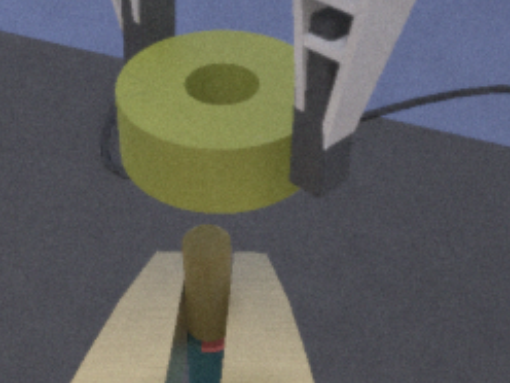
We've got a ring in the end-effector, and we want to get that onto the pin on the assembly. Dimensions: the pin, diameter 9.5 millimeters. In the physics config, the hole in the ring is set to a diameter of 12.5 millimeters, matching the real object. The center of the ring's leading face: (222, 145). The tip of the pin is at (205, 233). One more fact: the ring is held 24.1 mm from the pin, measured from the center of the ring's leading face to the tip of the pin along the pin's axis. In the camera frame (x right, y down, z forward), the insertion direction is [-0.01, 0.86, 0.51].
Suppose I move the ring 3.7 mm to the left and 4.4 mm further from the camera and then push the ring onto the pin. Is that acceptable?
Yes. It's already straight, so go ahead.
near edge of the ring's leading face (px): (226, 214)
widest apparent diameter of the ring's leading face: 201 px
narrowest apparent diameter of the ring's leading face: 125 px
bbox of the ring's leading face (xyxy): [121, 89, 321, 214]
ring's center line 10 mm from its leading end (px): (222, 98)
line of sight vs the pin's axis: 48°
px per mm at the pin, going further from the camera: 3.6
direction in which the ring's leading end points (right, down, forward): [-0.04, 0.84, 0.53]
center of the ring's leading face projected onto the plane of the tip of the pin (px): (225, 248)
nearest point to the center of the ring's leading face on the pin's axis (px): (200, 132)
